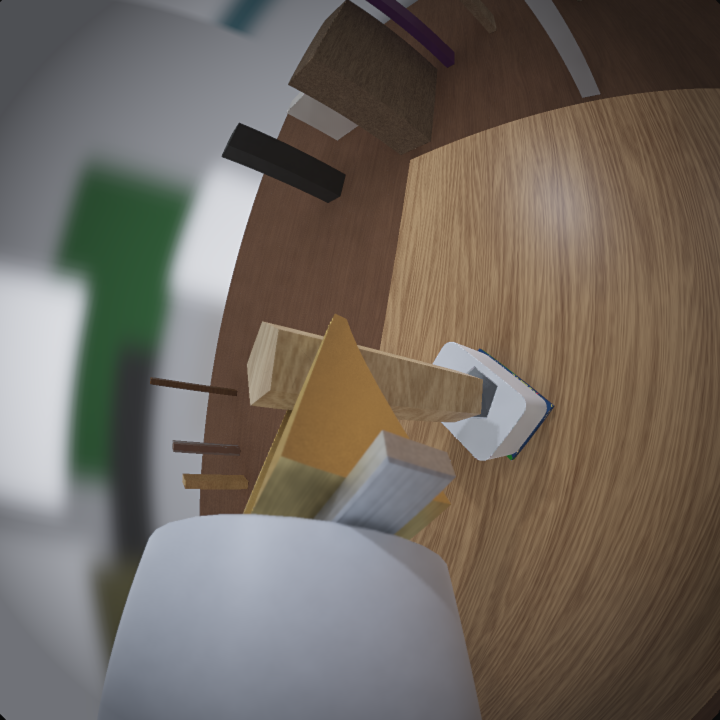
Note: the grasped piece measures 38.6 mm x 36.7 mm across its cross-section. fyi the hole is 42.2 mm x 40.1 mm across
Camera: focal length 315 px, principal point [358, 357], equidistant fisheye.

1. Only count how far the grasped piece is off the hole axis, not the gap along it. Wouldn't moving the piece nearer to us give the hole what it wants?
No

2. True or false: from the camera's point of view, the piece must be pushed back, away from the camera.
True

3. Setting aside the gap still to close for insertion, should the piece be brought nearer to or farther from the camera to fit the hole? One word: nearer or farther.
farther

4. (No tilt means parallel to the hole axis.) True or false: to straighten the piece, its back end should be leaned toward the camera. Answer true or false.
true

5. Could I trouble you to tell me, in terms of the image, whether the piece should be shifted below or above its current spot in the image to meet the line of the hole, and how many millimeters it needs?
Above, 2 mm

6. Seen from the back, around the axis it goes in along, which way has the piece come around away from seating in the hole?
Counterclockwise
